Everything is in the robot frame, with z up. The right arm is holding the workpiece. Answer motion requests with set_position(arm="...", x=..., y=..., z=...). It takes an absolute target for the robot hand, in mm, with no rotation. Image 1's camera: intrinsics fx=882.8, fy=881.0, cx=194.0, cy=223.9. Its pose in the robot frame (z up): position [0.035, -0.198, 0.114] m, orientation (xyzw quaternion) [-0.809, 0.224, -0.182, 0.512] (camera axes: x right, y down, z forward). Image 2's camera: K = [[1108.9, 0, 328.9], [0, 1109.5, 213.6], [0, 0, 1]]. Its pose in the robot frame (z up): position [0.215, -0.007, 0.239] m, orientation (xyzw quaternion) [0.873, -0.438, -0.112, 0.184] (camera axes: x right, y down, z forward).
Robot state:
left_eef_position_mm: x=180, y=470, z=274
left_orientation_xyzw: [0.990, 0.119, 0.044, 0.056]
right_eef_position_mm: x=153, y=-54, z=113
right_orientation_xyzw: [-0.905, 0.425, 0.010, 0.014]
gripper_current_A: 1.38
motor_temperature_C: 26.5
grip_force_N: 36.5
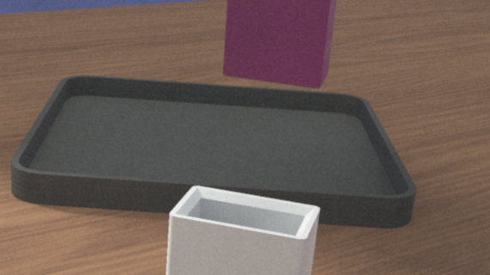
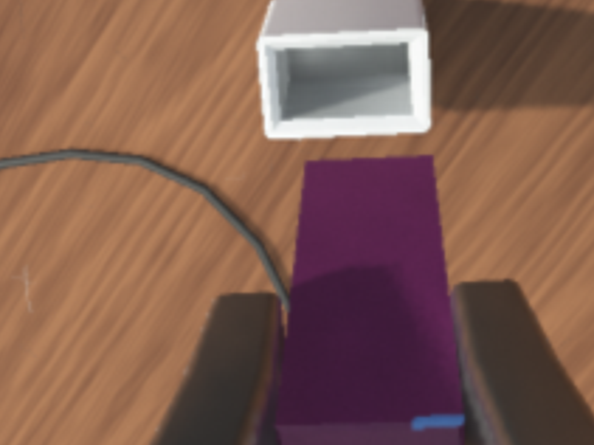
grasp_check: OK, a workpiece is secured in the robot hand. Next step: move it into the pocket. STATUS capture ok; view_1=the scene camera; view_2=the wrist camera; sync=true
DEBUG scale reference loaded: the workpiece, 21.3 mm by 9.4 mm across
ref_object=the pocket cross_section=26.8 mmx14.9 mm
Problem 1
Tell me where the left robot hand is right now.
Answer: x=180, y=470, z=274

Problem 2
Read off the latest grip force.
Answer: 36.5 N
